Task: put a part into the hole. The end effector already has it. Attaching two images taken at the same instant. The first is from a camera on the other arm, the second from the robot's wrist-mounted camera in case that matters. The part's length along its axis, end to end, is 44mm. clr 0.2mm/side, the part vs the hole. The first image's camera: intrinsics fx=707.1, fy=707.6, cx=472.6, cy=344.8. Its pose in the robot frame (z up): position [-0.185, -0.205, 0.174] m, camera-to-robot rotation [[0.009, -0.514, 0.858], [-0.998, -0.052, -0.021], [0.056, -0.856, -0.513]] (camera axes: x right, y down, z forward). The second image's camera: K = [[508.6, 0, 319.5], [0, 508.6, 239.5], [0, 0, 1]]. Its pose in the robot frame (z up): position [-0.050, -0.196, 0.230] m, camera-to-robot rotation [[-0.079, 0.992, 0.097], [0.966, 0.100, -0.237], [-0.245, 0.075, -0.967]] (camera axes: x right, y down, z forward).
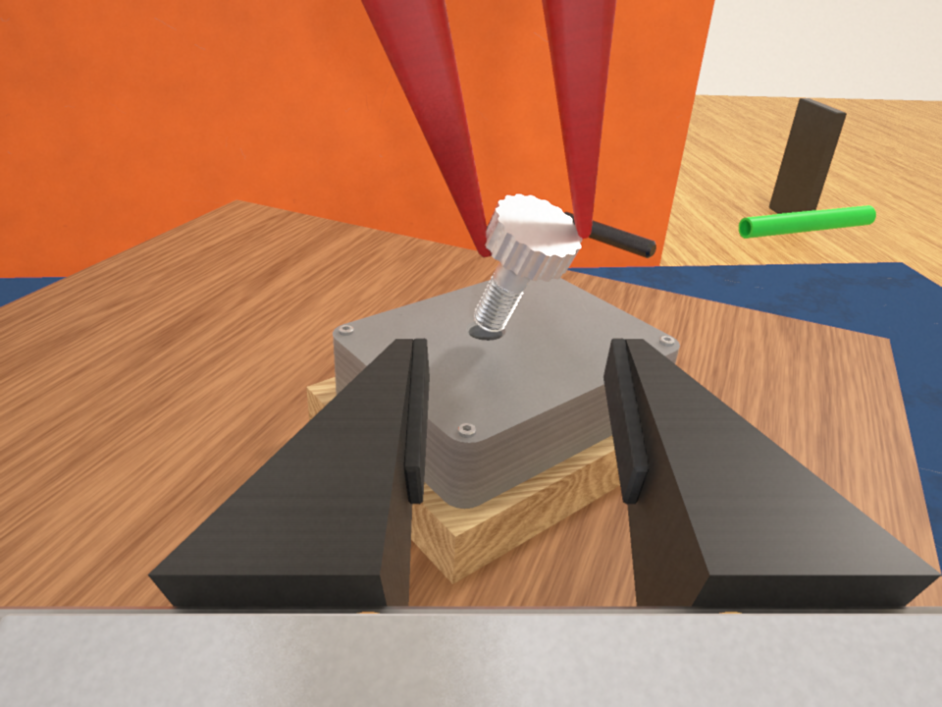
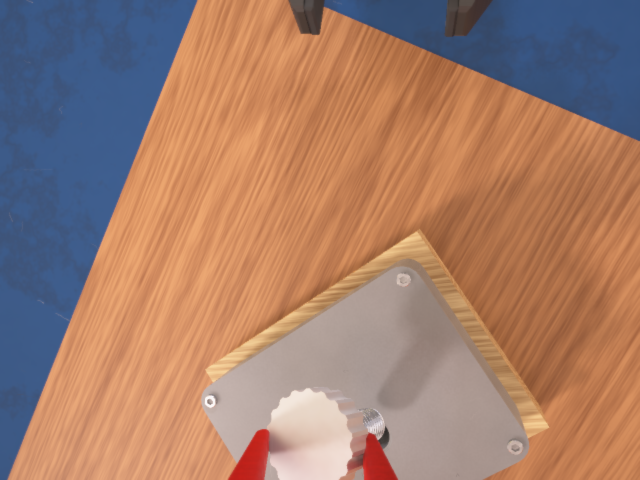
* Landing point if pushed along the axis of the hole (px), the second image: (373, 414)

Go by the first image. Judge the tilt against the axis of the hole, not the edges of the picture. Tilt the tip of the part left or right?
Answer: Right

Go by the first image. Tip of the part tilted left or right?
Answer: Left
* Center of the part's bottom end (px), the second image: (370, 424)
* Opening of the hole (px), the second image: (372, 436)
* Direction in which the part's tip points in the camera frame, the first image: [-0.35, 0.65, 0.68]

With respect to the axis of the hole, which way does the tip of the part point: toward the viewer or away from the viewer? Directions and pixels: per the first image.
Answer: Away

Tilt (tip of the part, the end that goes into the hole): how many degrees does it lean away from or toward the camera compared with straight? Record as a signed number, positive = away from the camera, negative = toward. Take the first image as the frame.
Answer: 14°

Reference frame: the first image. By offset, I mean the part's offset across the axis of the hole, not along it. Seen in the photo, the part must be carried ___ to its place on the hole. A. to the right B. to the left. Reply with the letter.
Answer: B

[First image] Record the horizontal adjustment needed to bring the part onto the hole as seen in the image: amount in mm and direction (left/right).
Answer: 1 mm left
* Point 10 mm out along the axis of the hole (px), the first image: (487, 306)
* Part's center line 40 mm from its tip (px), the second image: (313, 439)
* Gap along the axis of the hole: 9 mm

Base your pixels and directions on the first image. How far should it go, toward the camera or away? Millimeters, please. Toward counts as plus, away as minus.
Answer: -9 mm

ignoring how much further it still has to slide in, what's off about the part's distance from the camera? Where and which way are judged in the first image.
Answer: it's too close
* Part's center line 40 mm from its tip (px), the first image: (534, 233)
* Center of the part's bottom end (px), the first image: (488, 320)
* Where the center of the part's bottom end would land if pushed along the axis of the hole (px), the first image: (486, 342)
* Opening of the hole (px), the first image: (485, 330)
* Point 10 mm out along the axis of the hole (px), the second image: (368, 449)

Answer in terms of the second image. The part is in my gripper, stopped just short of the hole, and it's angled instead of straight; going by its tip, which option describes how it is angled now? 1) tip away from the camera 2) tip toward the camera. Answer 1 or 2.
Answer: 1

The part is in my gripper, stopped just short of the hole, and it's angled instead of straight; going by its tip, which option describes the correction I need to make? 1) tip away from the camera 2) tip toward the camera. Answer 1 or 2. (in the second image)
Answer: 2

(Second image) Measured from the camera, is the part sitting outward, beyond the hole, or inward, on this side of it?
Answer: Inward

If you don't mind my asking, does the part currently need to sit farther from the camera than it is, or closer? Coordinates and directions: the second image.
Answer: farther
